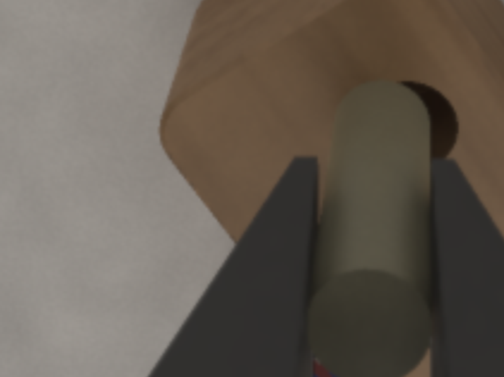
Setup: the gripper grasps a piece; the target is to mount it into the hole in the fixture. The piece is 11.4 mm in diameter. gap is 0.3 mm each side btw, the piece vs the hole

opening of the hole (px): (407, 127)
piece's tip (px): (381, 125)
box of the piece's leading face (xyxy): [334, 80, 429, 170]
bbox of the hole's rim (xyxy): [357, 81, 458, 173]
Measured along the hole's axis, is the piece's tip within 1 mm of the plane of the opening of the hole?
yes
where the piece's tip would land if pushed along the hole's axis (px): (381, 123)
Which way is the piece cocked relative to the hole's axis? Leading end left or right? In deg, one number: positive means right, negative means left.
1
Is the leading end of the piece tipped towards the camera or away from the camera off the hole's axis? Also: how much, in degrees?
4 degrees away
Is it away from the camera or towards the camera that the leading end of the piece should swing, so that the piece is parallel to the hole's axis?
towards
